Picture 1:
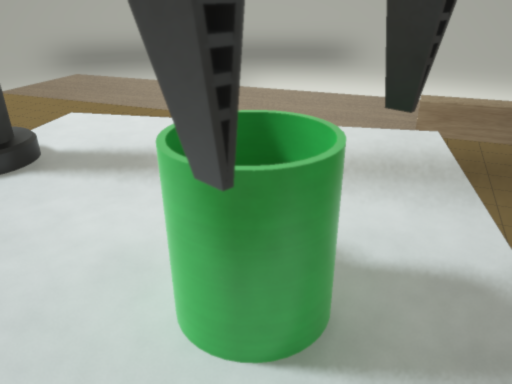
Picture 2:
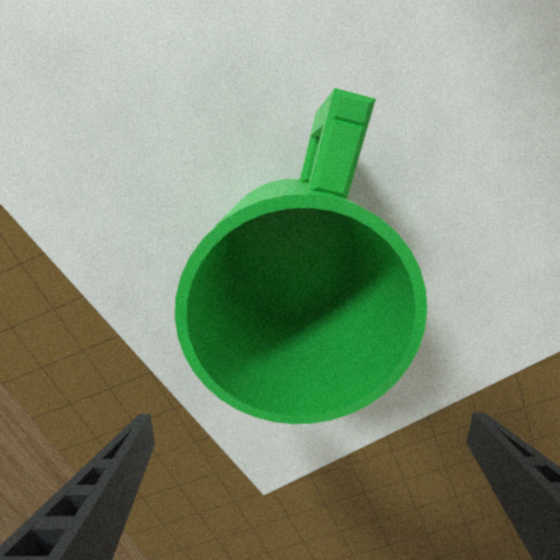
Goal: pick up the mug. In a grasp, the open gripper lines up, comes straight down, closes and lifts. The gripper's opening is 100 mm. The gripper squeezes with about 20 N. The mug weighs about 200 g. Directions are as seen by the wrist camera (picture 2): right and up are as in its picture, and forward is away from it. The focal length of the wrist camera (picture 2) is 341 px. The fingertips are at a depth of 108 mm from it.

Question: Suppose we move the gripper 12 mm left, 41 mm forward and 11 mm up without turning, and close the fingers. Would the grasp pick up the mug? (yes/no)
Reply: no
